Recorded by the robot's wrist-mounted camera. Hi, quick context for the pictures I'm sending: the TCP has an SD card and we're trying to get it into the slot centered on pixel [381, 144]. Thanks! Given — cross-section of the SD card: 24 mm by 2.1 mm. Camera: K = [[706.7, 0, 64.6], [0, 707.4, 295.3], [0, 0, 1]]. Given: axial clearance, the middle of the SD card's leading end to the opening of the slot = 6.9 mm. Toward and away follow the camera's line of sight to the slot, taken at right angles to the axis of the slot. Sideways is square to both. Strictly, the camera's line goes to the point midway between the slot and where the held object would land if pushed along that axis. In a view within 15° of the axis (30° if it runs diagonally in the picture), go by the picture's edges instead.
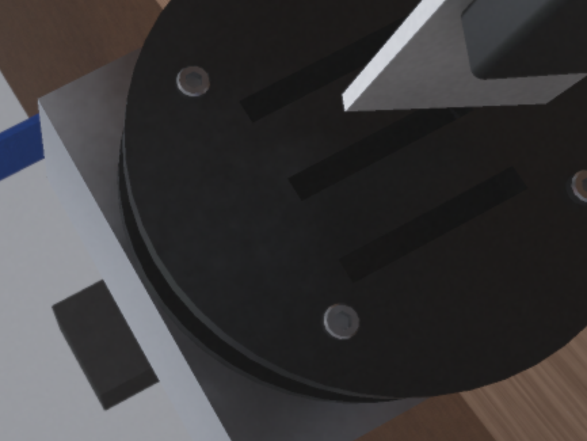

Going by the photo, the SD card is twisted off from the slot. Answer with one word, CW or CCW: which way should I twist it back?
CCW
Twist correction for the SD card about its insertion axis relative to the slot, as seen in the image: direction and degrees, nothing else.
counterclockwise 24°
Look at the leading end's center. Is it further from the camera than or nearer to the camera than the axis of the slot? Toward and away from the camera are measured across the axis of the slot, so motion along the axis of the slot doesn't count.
further
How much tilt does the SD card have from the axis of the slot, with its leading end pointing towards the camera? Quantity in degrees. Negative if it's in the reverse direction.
4
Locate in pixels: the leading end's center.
(443, 100)
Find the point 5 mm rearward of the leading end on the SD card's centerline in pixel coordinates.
(469, 77)
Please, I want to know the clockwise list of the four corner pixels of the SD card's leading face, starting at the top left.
(341, 95), (540, 88), (544, 104), (344, 112)
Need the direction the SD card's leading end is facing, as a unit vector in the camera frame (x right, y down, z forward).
[-0.04, 0.22, 0.97]
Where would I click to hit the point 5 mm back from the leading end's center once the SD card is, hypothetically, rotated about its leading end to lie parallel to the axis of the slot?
(466, 78)
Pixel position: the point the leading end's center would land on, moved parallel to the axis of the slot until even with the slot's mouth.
(416, 125)
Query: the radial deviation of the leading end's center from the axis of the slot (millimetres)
5
